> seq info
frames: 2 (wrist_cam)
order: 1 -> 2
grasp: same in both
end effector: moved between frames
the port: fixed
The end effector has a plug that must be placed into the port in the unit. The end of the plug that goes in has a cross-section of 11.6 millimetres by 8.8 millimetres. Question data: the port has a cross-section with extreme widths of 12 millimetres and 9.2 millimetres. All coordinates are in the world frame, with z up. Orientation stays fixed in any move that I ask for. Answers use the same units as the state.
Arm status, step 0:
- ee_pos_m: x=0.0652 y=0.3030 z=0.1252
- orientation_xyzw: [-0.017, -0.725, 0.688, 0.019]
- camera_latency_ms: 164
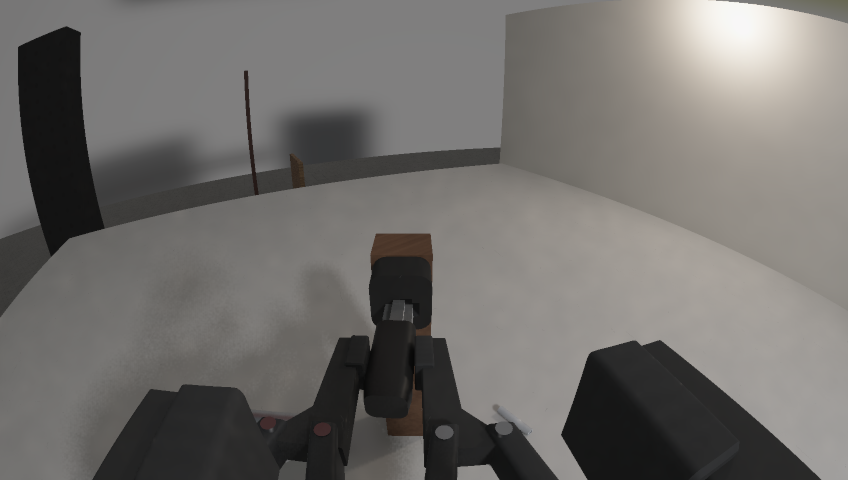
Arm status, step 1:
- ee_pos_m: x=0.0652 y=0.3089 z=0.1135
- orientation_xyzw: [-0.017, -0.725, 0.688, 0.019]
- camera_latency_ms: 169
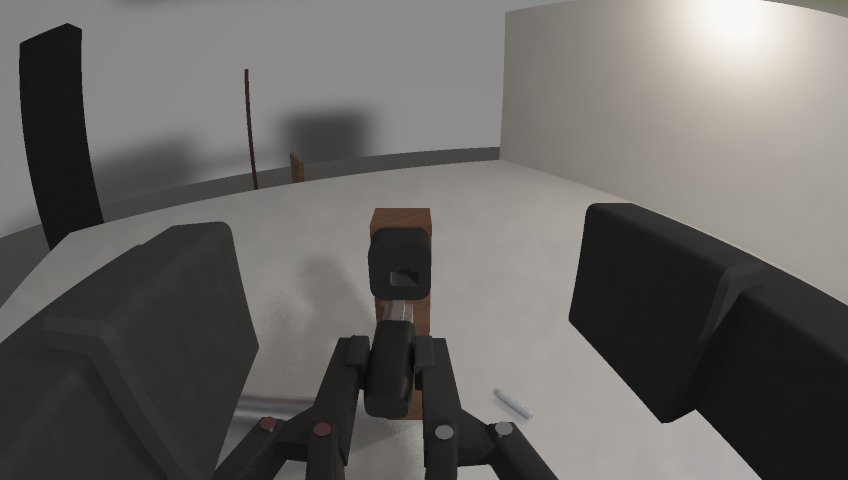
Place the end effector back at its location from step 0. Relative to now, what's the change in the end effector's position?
x=0.0000 y=-0.0059 z=0.0117
